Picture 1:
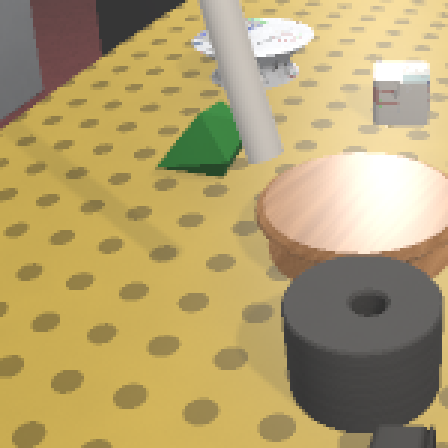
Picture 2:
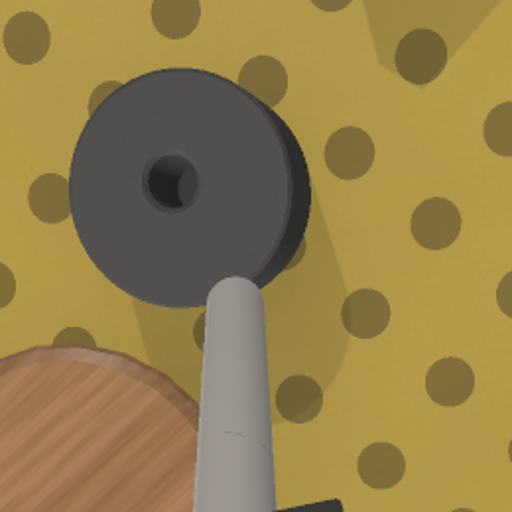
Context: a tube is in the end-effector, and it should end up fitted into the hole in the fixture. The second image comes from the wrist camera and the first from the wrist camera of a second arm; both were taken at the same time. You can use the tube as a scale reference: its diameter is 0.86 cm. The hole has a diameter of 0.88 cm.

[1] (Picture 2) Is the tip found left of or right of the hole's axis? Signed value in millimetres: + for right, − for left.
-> +17
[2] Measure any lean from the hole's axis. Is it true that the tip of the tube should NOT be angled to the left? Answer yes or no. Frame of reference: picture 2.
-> yes
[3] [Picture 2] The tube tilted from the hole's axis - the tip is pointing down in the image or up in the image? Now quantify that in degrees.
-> 14.8° up
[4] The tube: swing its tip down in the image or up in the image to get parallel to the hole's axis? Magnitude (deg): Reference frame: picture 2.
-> 14.8° down
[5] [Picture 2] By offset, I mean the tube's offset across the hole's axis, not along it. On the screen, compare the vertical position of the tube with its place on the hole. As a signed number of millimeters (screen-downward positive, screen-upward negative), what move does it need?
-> -20 mm
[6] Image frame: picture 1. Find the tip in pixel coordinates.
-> [265, 156]
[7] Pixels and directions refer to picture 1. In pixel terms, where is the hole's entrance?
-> [368, 302]
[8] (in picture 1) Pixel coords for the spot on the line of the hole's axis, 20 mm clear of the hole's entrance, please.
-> [367, 231]
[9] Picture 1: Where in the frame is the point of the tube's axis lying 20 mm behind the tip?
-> [240, 73]
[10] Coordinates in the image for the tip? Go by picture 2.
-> [235, 305]
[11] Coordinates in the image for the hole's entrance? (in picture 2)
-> [171, 181]
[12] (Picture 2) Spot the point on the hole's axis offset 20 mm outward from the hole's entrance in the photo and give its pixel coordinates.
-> [143, 173]
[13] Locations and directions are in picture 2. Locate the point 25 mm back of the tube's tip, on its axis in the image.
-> [235, 359]
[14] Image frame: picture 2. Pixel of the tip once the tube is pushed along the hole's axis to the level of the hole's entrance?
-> [270, 300]
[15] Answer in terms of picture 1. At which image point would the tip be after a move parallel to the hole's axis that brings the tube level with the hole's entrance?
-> [275, 274]
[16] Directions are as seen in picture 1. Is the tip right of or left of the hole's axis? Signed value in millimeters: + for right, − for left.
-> -22
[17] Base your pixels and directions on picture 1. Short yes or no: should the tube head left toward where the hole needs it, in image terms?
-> No
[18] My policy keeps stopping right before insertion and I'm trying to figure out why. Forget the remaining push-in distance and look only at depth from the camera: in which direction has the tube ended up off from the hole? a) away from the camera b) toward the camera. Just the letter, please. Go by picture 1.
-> a
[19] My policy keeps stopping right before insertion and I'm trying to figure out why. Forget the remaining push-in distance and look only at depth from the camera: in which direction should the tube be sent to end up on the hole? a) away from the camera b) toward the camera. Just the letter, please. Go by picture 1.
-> b
